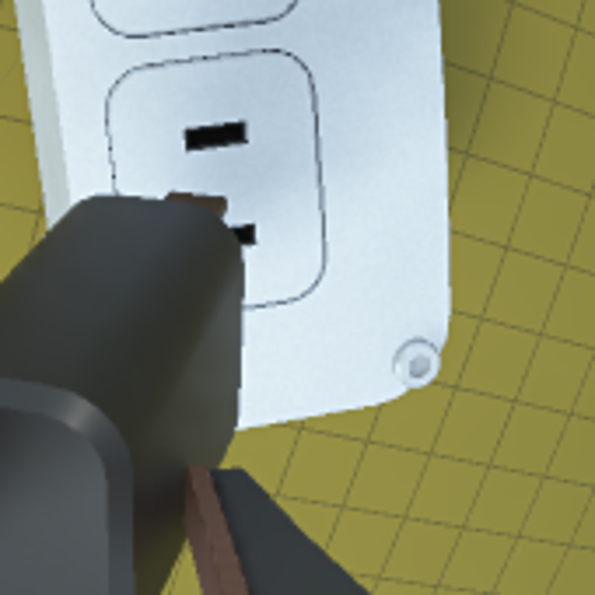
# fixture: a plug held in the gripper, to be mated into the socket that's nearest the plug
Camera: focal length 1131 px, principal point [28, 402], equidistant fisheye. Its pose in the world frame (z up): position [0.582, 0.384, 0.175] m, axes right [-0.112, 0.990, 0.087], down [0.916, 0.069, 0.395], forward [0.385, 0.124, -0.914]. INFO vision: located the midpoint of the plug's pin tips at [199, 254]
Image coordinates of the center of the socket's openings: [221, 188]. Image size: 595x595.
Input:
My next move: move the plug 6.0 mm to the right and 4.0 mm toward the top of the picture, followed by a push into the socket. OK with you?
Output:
No. Tilt the plug's tail end 28° to the right and 10° toward the top of the picture, pivoting on its tip. Roll it 6° anticlockwise, as seen from its tail end. Then make that move, and slide it straight in.
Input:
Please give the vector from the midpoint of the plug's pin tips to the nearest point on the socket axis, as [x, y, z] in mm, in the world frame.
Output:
[-4.6, 5.5, 0.0]
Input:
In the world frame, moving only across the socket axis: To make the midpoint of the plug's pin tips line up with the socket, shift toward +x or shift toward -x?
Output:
-x
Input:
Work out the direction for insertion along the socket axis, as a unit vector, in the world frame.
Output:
[0.00, 0.00, -1.00]
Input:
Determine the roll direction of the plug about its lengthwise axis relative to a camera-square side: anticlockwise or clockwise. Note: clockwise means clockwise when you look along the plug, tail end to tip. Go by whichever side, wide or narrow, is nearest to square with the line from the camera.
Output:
Anticlockwise
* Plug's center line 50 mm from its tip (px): [14, 539]
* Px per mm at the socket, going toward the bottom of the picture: 8.2
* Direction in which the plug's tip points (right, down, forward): [0.38, -0.51, 0.77]
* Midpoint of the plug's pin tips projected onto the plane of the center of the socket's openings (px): [170, 220]
